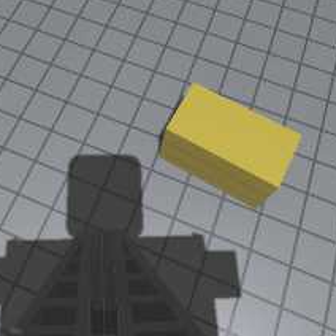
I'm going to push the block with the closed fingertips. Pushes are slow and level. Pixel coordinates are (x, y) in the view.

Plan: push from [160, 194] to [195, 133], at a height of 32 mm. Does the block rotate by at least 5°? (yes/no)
yes
